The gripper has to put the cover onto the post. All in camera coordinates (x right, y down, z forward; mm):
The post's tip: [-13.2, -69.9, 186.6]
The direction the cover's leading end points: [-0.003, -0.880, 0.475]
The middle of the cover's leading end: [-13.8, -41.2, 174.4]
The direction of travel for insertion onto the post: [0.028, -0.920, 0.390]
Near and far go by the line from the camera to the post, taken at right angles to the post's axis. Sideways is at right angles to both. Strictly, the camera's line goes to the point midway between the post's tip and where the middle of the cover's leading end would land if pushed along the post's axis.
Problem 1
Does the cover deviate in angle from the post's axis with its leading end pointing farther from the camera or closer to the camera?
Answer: farther
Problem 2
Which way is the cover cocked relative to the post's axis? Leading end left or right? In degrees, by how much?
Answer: left, 1°
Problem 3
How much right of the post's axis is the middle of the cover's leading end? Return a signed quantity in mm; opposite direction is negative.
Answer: 0
